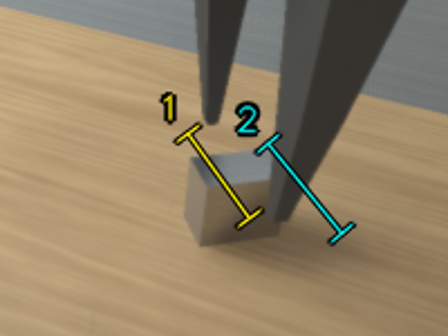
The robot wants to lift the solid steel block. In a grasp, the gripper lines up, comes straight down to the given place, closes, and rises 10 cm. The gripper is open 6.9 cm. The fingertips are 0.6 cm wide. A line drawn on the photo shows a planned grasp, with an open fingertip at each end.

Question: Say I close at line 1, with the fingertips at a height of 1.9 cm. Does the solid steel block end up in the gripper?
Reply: Yes.
